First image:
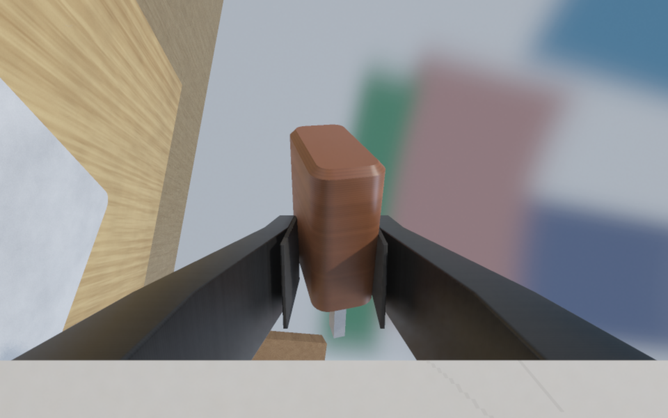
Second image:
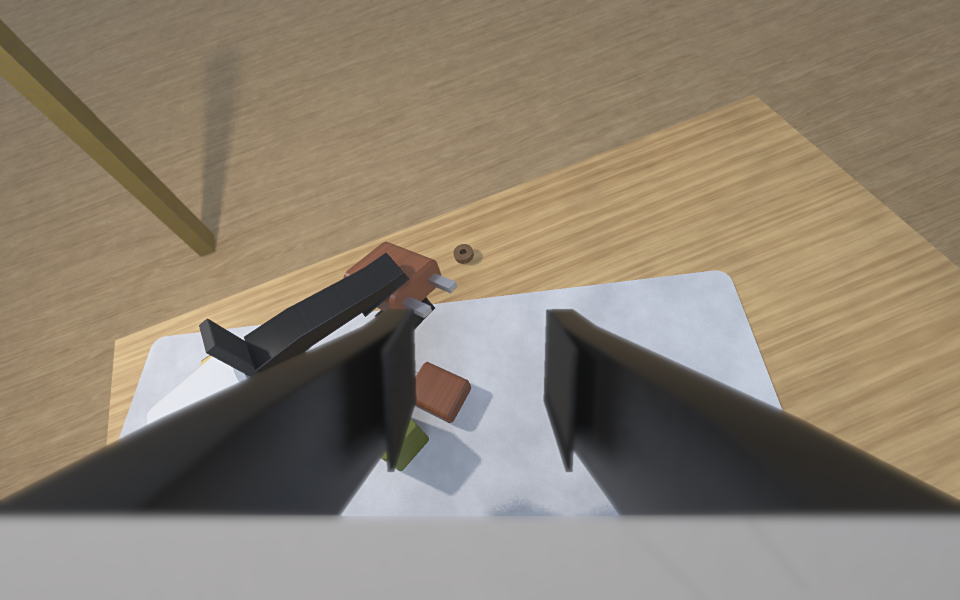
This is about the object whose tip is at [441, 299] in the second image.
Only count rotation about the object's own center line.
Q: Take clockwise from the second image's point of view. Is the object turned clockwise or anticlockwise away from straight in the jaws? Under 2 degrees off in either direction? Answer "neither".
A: clockwise
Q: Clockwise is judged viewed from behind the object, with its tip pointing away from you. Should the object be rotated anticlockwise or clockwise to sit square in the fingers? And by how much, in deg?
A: 16 degrees clockwise
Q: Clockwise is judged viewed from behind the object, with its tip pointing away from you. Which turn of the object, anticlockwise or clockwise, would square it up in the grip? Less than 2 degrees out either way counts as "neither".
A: clockwise
